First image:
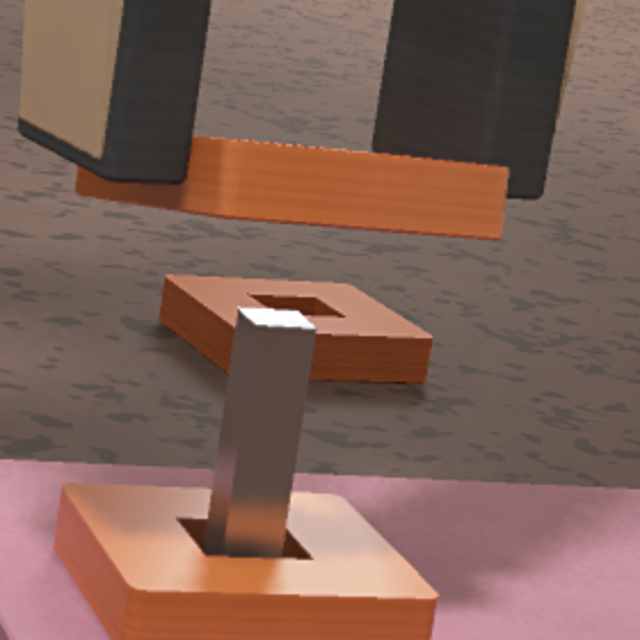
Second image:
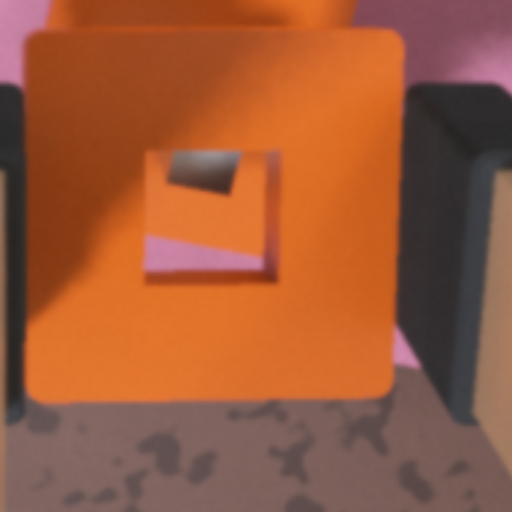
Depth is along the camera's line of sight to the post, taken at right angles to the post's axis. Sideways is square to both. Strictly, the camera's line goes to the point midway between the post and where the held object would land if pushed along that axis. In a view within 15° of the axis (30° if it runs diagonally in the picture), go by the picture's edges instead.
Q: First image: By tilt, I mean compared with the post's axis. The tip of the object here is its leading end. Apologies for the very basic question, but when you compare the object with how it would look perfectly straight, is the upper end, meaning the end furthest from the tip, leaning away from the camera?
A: Yes
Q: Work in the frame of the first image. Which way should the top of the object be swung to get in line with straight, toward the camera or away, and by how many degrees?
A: Toward the camera, 9°
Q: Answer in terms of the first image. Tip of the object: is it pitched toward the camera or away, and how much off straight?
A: Toward, 9°
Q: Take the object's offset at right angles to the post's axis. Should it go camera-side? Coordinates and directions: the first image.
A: No.
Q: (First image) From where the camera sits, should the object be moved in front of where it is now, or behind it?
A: behind
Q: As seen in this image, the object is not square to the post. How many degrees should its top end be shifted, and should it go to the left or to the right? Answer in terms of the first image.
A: 3 degrees, to the right
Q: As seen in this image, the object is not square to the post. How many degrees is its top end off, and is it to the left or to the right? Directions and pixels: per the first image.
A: 3 degrees, to the left
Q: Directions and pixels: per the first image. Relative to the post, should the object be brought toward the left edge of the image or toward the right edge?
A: It should be brought toward the right edge.
